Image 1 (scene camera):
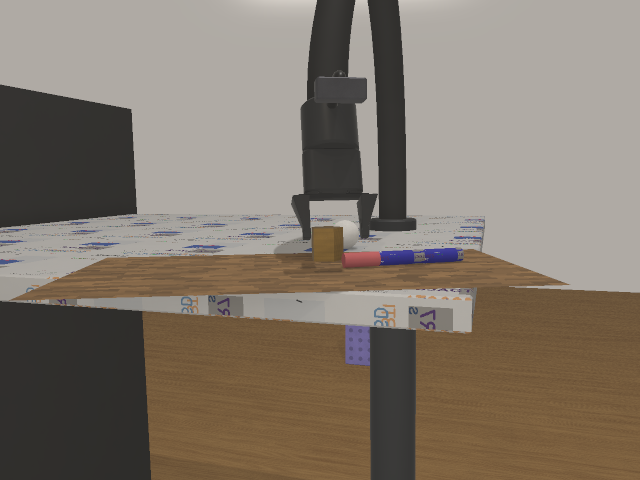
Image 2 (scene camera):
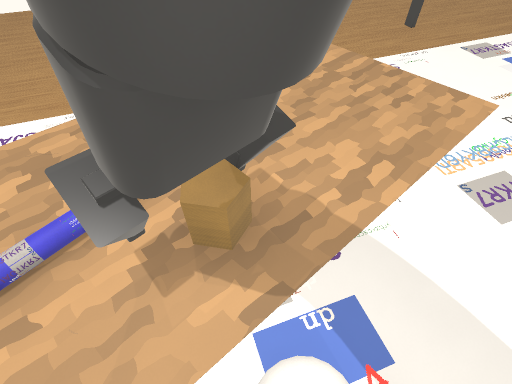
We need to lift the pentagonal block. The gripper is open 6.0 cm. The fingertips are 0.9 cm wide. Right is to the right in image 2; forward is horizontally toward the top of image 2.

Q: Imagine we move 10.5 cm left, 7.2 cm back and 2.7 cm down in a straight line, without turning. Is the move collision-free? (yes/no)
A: no
